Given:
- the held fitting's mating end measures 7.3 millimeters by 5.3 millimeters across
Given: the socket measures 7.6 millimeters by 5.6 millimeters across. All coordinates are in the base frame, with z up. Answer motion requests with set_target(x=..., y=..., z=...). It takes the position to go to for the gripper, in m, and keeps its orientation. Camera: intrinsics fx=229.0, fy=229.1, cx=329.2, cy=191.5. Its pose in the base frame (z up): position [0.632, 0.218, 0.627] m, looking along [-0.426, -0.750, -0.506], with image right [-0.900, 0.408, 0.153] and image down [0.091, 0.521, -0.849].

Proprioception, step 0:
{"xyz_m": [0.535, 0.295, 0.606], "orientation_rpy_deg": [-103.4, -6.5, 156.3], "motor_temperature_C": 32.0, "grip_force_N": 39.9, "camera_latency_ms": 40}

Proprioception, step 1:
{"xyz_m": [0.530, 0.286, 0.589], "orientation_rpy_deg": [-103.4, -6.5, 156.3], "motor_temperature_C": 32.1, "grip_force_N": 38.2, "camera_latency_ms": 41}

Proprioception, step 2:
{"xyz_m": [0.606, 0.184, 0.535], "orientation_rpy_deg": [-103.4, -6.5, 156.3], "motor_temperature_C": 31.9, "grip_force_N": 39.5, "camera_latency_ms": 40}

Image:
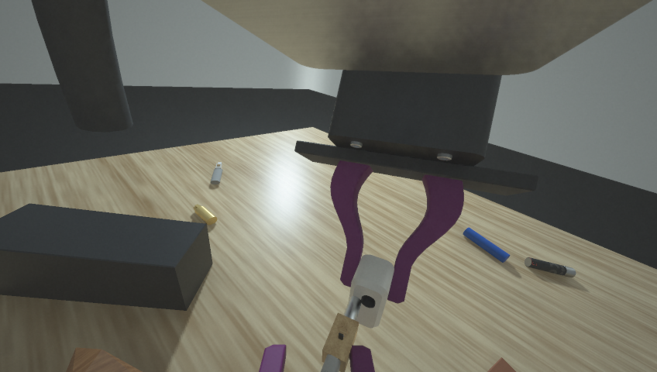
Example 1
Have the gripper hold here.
set_target(x=0.606, y=0.184, z=0.535)

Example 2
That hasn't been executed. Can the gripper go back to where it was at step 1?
set_target(x=0.530, y=0.286, z=0.589)

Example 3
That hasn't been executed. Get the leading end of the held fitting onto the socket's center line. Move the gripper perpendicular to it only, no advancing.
set_target(x=0.603, y=0.188, z=0.538)
